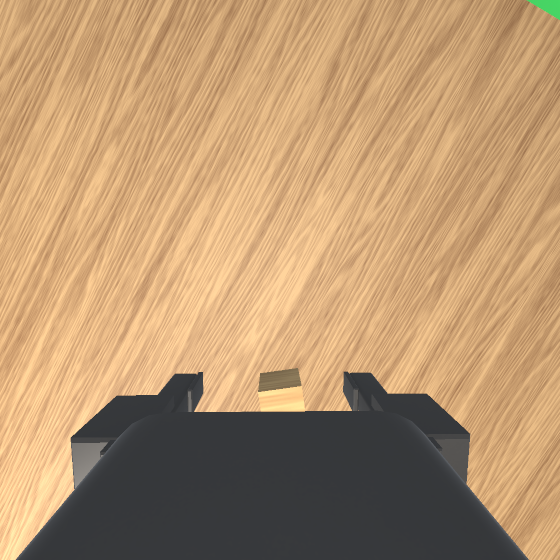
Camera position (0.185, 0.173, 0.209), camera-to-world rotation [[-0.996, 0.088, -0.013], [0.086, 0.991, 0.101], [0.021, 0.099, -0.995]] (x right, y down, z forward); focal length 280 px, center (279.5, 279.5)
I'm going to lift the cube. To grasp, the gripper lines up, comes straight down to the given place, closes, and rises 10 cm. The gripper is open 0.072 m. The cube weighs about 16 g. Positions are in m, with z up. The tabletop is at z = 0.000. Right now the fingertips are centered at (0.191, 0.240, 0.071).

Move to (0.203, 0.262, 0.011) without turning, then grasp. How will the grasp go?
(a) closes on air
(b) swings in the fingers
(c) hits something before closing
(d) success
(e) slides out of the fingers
e
